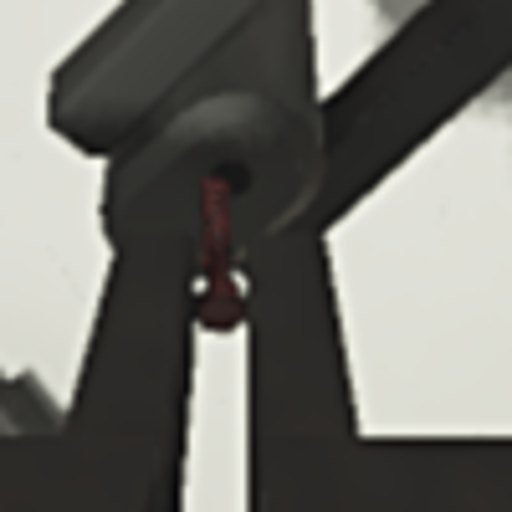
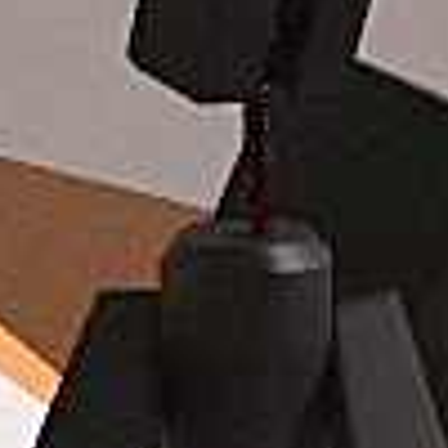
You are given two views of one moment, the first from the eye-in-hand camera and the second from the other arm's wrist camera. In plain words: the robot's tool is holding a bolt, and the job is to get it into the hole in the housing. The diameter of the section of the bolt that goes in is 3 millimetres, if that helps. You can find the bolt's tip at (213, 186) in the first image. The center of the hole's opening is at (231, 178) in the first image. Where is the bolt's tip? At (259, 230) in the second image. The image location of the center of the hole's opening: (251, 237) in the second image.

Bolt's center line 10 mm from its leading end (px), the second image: (255, 132)
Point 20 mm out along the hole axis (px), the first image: (229, 296)
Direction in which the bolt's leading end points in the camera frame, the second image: [0.04, 0.98, 0.19]

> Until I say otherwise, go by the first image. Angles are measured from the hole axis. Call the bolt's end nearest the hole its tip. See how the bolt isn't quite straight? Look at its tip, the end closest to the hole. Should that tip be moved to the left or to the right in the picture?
Right

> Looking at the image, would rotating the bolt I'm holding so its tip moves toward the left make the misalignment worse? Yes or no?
Yes
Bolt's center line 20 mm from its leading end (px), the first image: (221, 306)
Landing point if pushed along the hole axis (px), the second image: (259, 234)
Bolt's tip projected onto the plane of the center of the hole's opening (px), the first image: (213, 184)
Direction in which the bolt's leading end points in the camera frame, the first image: [-0.06, -0.57, 0.82]

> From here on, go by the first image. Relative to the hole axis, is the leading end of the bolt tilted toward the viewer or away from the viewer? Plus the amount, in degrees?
0°
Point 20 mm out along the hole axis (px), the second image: (250, 35)

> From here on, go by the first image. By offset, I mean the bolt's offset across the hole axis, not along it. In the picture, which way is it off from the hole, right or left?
left

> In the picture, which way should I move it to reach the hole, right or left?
right

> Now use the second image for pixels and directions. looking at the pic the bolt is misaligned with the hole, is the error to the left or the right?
to the right
